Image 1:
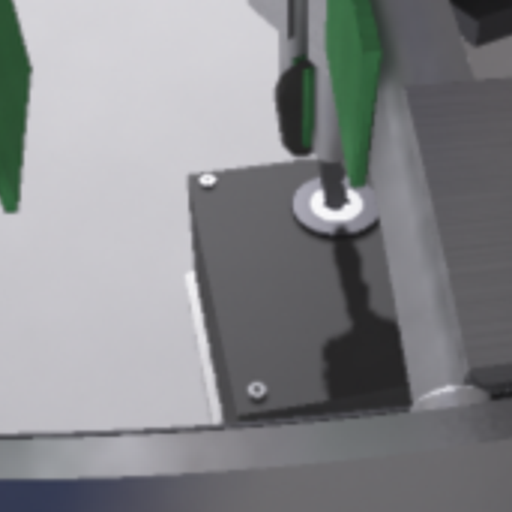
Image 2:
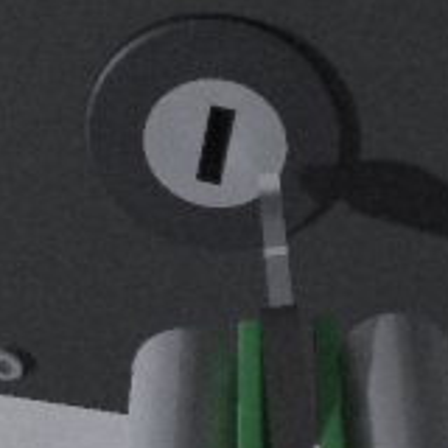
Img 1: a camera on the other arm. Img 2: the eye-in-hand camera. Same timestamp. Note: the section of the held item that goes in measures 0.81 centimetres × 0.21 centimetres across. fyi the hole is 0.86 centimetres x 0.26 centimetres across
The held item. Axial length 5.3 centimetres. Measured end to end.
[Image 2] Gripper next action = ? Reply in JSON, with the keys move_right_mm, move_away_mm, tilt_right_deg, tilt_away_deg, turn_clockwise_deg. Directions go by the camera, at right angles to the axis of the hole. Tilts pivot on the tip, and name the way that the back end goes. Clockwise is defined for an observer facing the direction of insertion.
{"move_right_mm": -5.3, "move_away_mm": -2.1, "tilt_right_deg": -4, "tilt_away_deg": -8, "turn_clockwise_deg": 18}
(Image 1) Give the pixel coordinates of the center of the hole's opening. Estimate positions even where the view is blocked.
(336, 203)
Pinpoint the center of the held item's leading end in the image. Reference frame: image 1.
(338, 208)
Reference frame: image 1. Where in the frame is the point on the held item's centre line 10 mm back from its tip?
(336, 183)
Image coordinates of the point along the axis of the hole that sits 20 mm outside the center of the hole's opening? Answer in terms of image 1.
(339, 146)
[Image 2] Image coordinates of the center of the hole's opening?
(215, 145)
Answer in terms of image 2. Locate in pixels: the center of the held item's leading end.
(269, 183)
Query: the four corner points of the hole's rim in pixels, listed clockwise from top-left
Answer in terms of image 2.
(210, 104), (236, 109), (220, 185), (195, 180)
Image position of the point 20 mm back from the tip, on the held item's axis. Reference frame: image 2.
(284, 333)
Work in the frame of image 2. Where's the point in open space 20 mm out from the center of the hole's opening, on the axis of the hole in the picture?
(210, 266)
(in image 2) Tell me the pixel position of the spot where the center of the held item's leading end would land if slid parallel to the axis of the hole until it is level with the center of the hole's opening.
(269, 166)
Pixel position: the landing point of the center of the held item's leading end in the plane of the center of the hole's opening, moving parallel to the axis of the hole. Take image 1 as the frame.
(338, 217)
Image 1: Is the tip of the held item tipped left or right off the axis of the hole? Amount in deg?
5.7 deg right
